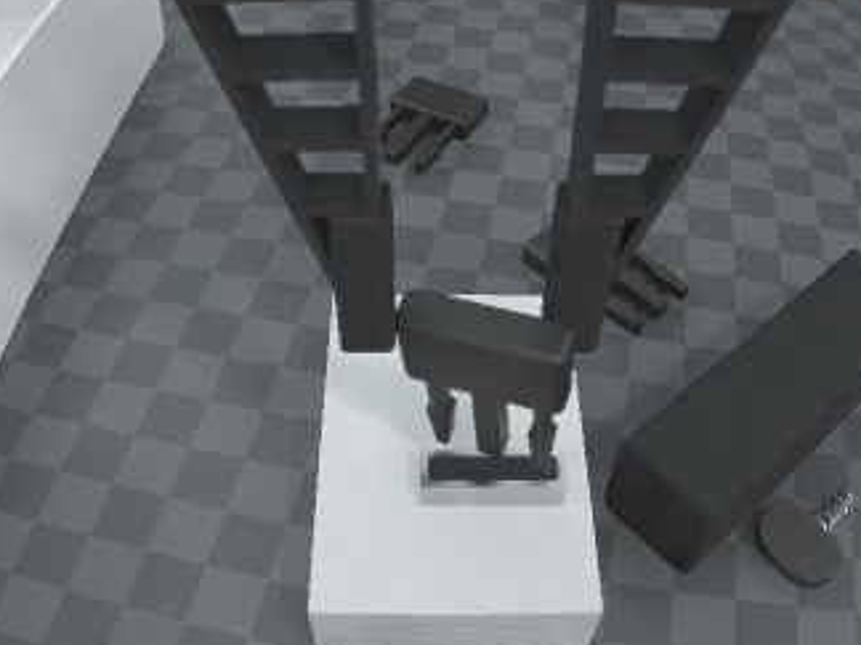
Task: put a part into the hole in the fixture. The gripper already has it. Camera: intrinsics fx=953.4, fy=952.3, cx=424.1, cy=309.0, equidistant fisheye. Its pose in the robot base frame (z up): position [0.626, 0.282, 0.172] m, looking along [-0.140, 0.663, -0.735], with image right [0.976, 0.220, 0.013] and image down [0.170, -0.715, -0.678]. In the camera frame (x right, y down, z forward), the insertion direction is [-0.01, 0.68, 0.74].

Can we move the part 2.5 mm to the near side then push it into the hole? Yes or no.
No. Tilt the part's top 6° right and 6° to the far side, pivoting on its tip. Roll it 21° counterclockwise, as seen from its top. Then make that move, and push it straight in.
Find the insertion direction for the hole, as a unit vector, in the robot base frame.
[0.00, 0.00, -1.00]
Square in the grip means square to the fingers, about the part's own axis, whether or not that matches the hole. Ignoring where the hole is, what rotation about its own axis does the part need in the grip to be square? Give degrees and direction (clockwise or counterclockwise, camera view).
21° counterclockwise
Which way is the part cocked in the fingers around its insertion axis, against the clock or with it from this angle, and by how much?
With the clock, 21°
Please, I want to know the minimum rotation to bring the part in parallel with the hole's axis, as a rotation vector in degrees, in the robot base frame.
[-7, 5, 0]
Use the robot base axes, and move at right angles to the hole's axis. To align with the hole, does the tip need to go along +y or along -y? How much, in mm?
2.5 mm -y
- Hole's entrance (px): (493, 468)
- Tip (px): (493, 445)
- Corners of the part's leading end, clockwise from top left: (444, 421), (552, 449), (545, 471), (435, 441)
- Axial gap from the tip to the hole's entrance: 3.3 mm
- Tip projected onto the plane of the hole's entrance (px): (492, 456)
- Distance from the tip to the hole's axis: 2.6 mm
